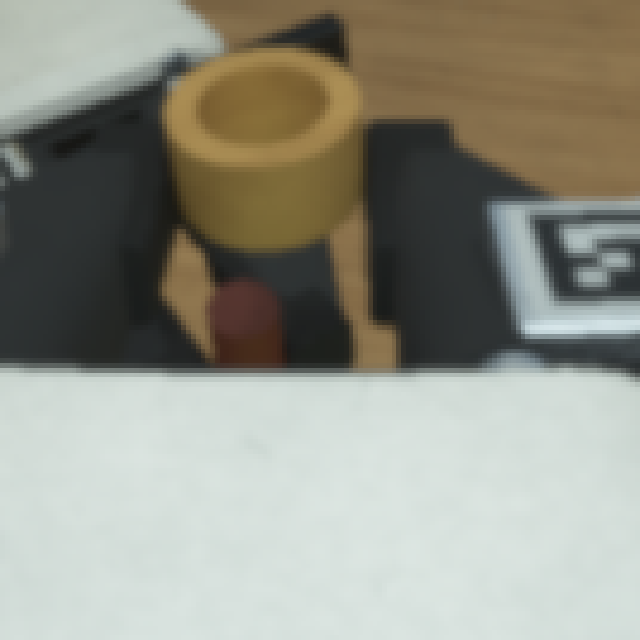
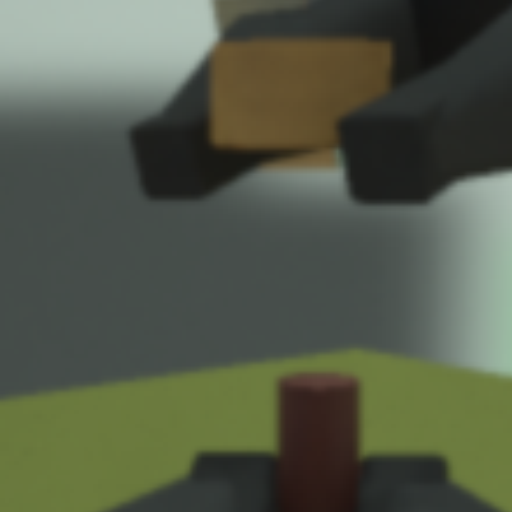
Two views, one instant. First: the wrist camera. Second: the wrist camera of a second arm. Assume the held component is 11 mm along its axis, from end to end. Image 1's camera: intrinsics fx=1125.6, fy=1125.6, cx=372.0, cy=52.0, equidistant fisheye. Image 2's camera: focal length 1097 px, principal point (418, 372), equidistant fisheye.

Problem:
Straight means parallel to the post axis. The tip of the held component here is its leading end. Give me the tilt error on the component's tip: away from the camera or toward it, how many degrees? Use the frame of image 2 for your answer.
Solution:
Away from the camera, 5.3°
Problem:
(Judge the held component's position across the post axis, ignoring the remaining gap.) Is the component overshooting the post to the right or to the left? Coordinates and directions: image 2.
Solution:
left
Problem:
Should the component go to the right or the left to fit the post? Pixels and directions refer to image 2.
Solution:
It should go to the right.
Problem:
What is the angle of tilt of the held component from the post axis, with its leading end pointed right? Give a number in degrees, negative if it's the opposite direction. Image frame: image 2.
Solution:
0.8
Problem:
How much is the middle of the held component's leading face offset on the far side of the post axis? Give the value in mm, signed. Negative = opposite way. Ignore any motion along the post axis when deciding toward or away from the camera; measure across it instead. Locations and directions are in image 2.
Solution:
5.9
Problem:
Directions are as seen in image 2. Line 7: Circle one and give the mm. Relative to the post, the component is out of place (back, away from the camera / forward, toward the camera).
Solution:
Back, away from the camera, 5.9 mm
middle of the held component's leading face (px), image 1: (272, 187)
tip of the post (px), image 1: (242, 308)
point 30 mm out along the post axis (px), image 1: (221, 128)
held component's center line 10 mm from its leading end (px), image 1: (262, 110)
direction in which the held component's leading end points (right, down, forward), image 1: [0.04, 0.82, 0.57]
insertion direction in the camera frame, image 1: [-0.01, 0.77, 0.63]
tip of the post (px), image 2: (318, 379)
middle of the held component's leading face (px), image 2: (300, 143)
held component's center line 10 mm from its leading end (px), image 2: (300, 51)
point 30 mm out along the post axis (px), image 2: (321, 92)
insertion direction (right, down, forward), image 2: [-0.02, 0.98, 0.17]
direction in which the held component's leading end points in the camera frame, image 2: [-0.01, 0.96, 0.26]
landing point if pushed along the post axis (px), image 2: (299, 370)
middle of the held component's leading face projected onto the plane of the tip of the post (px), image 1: (283, 331)
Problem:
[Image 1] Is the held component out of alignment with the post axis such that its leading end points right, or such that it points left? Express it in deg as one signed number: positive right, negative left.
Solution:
1.8
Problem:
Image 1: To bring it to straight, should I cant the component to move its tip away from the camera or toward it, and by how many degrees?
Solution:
Tip away from the camera, 5.0°
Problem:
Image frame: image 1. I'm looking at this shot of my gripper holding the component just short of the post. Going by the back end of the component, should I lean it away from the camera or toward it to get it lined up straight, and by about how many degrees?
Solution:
Toward the camera, 5.0°
